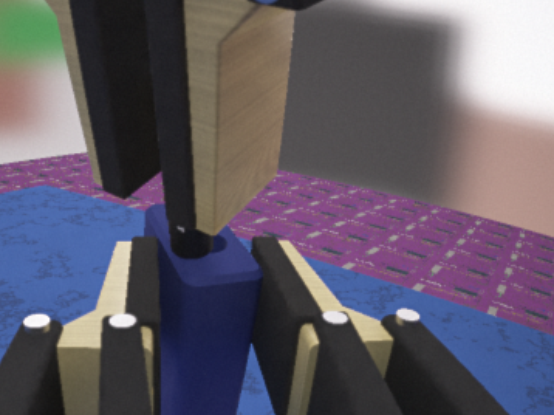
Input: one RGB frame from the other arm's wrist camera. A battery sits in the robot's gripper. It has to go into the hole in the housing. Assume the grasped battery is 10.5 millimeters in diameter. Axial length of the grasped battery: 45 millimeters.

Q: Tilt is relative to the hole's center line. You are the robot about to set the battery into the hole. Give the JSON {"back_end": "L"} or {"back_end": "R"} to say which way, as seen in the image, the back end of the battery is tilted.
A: {"back_end": "L"}
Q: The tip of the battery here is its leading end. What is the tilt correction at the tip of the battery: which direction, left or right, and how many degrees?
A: Left, 6°
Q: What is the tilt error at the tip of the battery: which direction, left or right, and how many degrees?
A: Right, 6°
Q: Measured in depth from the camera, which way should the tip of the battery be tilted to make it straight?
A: Toward the camera
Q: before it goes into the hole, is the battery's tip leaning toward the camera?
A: no
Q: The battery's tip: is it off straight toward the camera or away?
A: Away, by 14°.
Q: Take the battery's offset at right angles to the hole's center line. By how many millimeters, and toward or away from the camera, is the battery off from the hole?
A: 4.8 mm toward the camera.
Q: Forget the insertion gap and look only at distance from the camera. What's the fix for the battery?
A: Move it away from the camera.
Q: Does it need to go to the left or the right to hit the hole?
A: right
